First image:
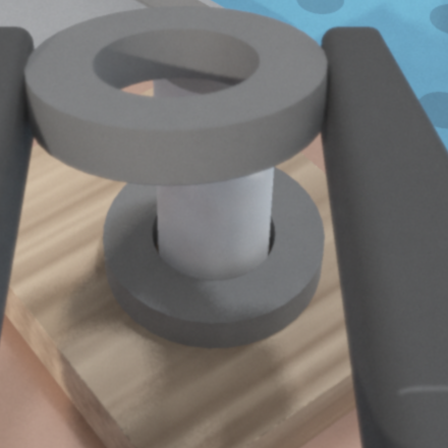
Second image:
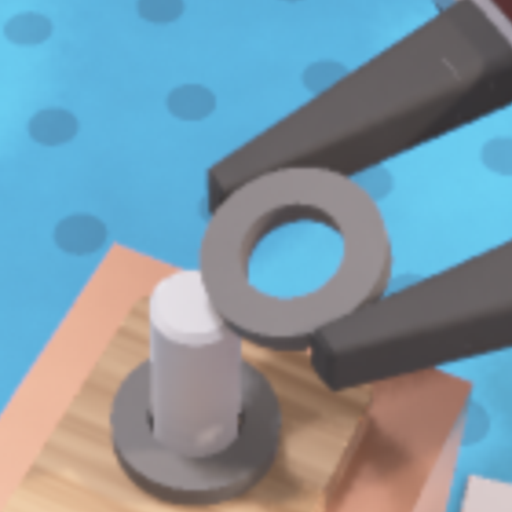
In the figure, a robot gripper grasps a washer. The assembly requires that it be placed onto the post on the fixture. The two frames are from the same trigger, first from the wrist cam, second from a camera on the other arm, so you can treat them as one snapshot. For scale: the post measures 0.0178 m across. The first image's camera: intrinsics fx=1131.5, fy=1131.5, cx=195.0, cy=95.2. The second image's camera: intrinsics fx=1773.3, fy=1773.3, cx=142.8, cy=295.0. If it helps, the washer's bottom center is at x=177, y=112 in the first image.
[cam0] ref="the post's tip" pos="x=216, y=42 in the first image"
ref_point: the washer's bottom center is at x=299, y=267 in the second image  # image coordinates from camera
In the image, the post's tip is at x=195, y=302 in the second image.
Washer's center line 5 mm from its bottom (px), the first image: x=176, y=74
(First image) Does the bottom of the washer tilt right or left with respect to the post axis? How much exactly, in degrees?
Right, 1 deg
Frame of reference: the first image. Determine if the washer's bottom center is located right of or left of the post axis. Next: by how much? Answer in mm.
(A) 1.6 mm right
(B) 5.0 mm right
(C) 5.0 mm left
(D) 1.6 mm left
C
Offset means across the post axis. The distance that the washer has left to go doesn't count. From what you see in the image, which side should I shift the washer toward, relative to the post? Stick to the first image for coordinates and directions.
The right
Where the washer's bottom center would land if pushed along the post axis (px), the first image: x=178, y=143
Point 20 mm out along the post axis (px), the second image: x=195, y=236
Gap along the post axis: 5.3 mm
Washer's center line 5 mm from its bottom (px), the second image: x=293, y=254
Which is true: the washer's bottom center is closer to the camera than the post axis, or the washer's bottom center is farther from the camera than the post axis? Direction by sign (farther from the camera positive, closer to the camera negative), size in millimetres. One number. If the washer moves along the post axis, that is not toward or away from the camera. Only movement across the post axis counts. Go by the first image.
-19.3
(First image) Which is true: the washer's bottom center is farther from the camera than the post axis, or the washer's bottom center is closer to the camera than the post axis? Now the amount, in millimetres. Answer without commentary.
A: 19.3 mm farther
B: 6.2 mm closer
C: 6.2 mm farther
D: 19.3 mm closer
D
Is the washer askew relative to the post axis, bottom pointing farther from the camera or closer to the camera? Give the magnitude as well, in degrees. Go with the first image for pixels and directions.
Closer, 17 deg
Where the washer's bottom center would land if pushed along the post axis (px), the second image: x=297, y=284
